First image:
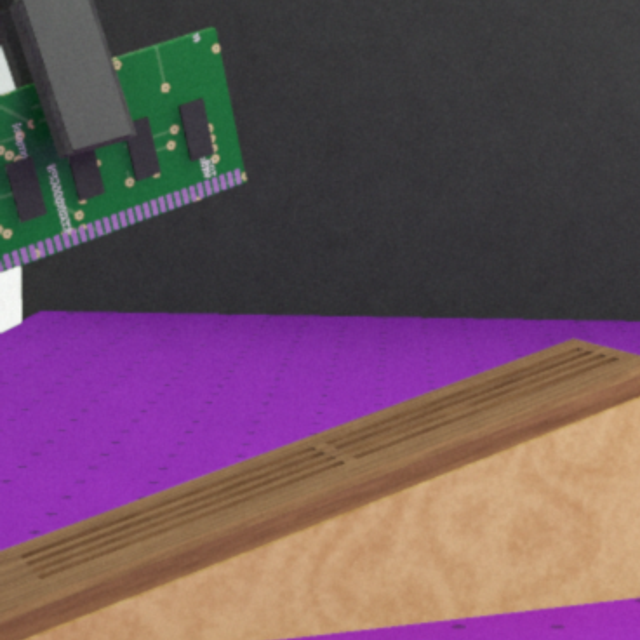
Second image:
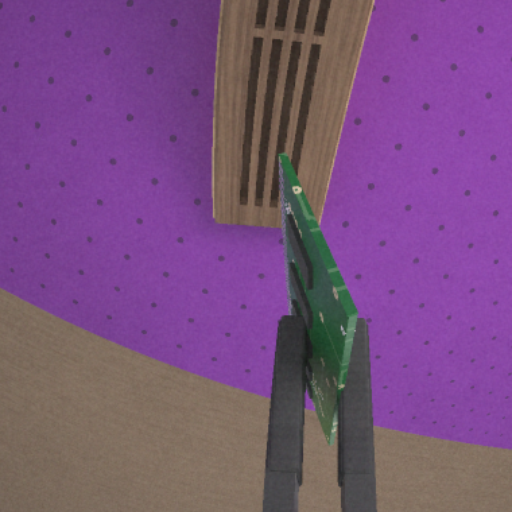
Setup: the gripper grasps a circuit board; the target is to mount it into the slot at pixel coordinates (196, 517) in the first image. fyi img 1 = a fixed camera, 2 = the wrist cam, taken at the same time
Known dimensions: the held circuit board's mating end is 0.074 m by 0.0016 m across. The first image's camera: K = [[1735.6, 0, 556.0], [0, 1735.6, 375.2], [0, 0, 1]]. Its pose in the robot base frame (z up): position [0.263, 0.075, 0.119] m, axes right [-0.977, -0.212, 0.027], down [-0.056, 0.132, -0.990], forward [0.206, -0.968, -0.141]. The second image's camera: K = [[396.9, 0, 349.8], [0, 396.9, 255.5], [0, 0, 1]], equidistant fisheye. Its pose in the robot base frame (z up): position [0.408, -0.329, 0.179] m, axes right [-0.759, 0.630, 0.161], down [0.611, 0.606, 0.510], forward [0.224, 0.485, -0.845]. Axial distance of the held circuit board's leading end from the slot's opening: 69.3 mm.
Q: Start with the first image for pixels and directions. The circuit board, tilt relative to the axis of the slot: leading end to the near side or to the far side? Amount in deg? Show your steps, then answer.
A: If it were straight, the circuit board would be seen about 83° from end-on
It's seen about 68° from end-on
Its tail end leans 83 - 68 = 15° to the near side, so its leading end points to the far side
=> far side, 15°

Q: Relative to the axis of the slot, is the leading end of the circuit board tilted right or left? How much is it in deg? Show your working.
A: Leading end at [103, 234]
10 mm back along its center line: [93, 193]
If it were straight, that would be at [90, 191]
The difference has a component of 2.4 px right
At about 4.59 px/mm, that's 2.4 / 4.59 = 0.5 mm
Its tail end leans asin(0.5 / 10) = 3° that way, so its leading end points left
=> left, 3°

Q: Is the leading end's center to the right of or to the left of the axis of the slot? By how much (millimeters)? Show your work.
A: Leading end at [103, 234], slot at [196, 517]
Gap along the axis ≈ 69.3 mm
Pushed straight in, it lands at [191, 515]
Its miss has a component of 4.5 px left
Scale that way ≈ 4.35 px/mm
Offset = 4.5 / 4.35 = 1.0 mm
=> left, 1.0 mm

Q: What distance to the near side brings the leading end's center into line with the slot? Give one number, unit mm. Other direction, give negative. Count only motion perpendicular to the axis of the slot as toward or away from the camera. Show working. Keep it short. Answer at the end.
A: The first image: leading end at [103, 234], slot at [196, 517]
The second image: leading end at [288, 271], slot at [299, 135]
Let g be the gap along the axis, d the offset away from the first image's camera, and s the offset to the right in the first image
s ≈ -1.0 mm
In the first image it looks 67.3 mm out along the axis: 0.96 g + 0.29 d = 67.3
In the second image it looks -3.6 mm across the axis (right is positive): -0.94 d + 0.34 s = -3.6
Solving: g = 69.1 mm, d = 3.5 mm
=> 3.5

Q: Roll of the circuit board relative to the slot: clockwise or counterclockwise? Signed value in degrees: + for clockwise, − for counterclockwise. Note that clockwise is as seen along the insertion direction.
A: -8

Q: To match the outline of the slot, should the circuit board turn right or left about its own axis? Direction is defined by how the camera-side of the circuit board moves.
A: left
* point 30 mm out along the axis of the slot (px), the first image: [159, 398]
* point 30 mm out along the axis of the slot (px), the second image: [299, 181]
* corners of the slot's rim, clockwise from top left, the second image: [311, 43], [321, 44], [291, 209], [284, 208]
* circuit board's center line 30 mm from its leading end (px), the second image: [325, 374]
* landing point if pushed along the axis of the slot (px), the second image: [290, 135]

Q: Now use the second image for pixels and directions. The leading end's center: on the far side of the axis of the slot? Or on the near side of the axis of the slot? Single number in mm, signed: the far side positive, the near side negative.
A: -0.1
